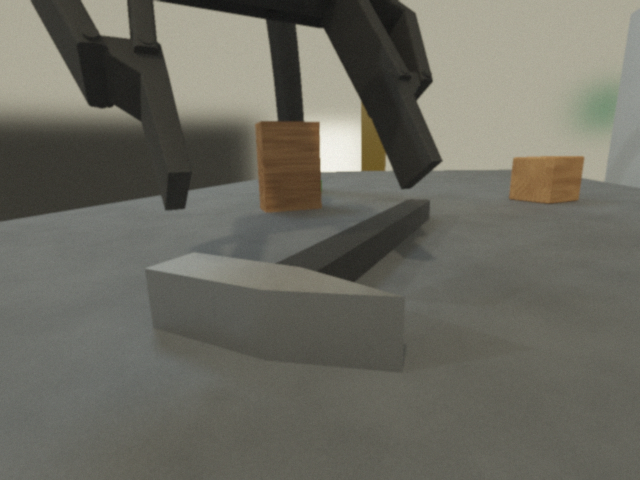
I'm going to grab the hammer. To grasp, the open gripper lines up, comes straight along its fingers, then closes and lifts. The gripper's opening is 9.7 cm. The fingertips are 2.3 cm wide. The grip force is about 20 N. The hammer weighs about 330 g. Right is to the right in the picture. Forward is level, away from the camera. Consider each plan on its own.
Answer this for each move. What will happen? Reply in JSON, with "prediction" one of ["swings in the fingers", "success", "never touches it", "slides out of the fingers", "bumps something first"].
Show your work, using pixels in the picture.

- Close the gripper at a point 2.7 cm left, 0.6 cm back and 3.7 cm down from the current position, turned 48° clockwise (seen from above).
Open fingertips: (151, 271) and (378, 293)
Their height above the table: 1.3 cm
Way in: clear.
The fingers overlap it by 1.3 cm from their tips.
Width at the pads: 5.3 cm
Once gripped, the pads press on it about 10° from head-on.
Weight: about 330 g
Center of mass: (281, 286)
The pads can hold that.
Answer: {"prediction": "success"}

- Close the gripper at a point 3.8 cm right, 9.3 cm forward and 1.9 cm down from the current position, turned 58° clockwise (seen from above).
Open fingertips: (314, 196) and (460, 202)
Their height above the table: 3.1 cm
Way in: clear.
Between the pads: nothing. They close 0.9 cm short of it.
Answer: {"prediction": "never touches it"}

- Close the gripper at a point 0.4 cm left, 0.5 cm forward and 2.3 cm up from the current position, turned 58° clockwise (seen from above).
Open fingertips: (212, 127) and (442, 111)
Their height above the table: 7.2 cm
Way in: clear.
Between the pads: nothing. They close 5.5 cm short of it.
Answer: {"prediction": "never touches it"}

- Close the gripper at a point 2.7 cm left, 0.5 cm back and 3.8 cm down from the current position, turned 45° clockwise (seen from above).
Open fingertips: (148, 274) and (378, 291)
Their height above the table: 1.2 cm
Way in: clear.
The fingers overlap it by 1.4 cm from their tips.
Width at the pads: 5.5 cm
Once gripped, the pads press on it about 15° from head-on.
Weight: about 330 g
Center of mass: (281, 286)
The pads can hold that.
Answer: {"prediction": "success"}
